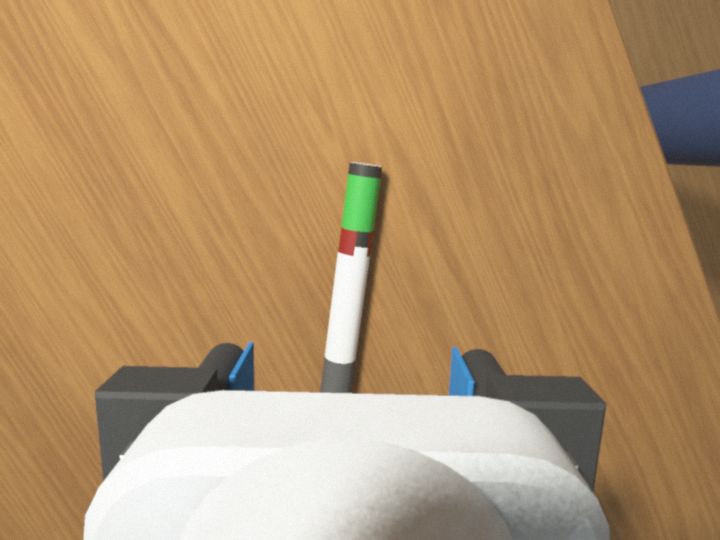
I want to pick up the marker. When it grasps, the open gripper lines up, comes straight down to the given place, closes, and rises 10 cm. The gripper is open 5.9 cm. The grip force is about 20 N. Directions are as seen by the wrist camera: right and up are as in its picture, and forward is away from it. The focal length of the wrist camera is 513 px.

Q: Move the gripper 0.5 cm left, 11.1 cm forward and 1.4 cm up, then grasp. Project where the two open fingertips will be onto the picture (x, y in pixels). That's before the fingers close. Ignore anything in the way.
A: (288, 302) and (402, 304)

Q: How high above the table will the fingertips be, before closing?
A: 0.5 cm

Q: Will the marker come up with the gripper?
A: Yes.

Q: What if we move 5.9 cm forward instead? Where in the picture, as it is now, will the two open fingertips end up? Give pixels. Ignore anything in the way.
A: (283, 344) and (425, 347)

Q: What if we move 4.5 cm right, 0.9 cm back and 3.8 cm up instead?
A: (408, 245) and (614, 250)

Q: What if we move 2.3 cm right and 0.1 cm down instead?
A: (332, 376) and (527, 381)

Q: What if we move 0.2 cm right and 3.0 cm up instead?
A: (260, 273) and (455, 278)
